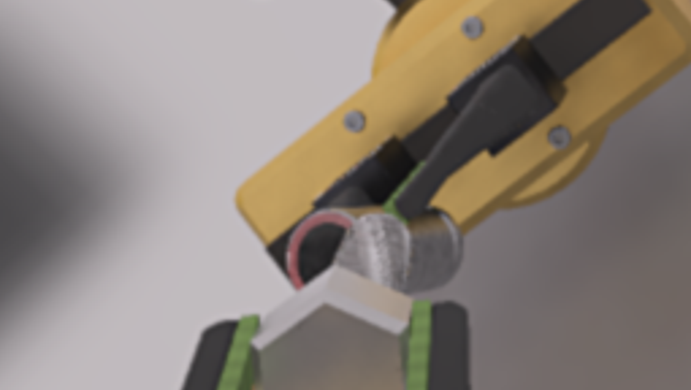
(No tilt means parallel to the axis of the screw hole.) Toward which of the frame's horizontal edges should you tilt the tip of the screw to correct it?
Toward the bottom edge
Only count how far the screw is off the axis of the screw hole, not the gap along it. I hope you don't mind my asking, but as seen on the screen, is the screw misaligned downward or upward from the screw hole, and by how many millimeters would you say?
Upward, 0.9 mm
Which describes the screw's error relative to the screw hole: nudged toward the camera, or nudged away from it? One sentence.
It's nudged toward the camera.
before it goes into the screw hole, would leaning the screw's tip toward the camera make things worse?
no
